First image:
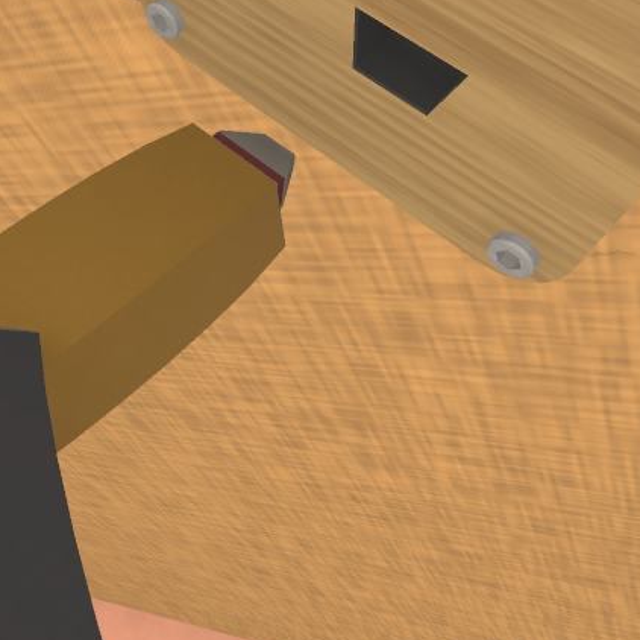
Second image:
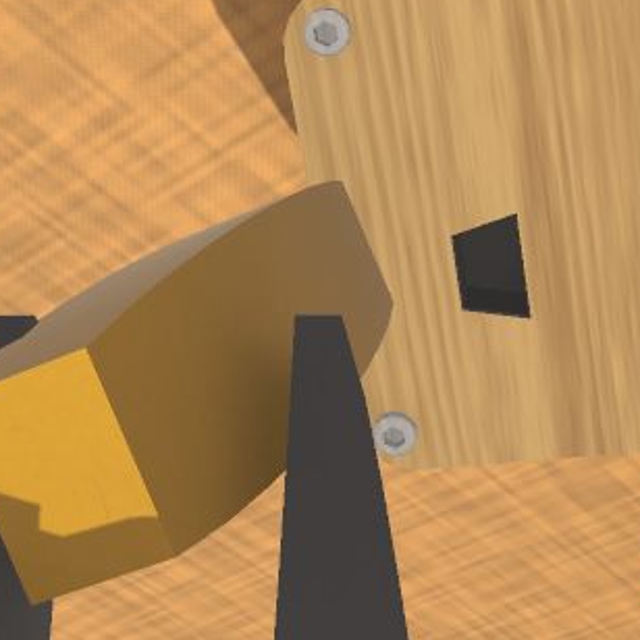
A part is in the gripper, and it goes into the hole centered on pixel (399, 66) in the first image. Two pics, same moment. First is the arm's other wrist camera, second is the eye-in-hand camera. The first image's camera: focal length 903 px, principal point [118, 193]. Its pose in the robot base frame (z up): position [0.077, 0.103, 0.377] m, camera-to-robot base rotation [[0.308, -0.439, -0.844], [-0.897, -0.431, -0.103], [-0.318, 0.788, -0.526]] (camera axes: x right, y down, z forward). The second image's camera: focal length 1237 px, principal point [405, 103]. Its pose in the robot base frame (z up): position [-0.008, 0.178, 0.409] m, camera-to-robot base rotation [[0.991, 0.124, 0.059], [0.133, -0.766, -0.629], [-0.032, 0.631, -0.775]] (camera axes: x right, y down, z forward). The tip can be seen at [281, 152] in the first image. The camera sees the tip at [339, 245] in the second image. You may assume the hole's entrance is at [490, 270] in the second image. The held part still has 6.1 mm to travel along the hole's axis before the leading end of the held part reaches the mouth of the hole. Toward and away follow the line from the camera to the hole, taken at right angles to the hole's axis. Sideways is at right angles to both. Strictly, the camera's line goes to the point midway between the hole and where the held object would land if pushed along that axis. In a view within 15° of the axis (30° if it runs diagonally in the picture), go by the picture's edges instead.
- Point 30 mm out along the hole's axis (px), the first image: [212, 250]
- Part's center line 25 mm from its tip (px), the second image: [266, 306]
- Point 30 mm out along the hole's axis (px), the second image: [478, 393]
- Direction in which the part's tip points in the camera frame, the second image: [0.22, -0.12, 0.97]
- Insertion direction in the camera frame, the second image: [0.10, -0.25, 0.96]
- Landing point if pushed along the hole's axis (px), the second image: [347, 225]
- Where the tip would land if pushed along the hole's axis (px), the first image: [312, 122]
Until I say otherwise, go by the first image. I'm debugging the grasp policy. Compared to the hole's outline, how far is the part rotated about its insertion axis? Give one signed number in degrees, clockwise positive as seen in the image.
-16°
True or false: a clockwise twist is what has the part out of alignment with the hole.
False
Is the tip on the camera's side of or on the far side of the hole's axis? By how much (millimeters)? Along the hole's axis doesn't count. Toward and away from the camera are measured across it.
17 mm to the far side
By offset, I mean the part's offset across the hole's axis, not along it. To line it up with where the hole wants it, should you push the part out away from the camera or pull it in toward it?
Pull in
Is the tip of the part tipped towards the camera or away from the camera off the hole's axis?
Towards
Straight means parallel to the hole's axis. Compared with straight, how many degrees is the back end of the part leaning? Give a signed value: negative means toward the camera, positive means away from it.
+8°
